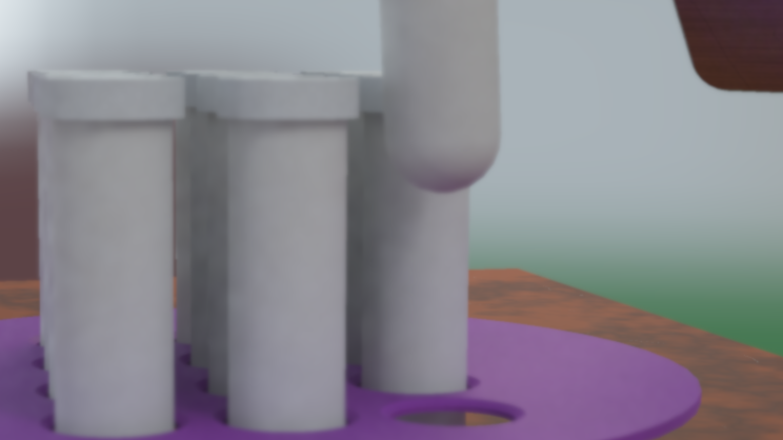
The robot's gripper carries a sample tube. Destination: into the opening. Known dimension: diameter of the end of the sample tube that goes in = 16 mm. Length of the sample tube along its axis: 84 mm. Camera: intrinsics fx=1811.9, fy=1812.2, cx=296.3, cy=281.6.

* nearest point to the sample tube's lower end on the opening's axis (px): (456, 191)
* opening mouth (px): (452, 411)
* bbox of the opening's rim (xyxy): [389, 399, 516, 424]
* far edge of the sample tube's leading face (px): (444, 189)
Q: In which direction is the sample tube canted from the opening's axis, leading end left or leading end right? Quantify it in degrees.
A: right, 3°
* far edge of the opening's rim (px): (452, 399)
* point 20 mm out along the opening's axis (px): (455, 270)
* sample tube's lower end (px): (444, 191)
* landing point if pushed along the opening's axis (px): (441, 410)
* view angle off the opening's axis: 79°
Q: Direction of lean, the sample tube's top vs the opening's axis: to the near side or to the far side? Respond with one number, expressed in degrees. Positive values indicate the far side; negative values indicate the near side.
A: -5
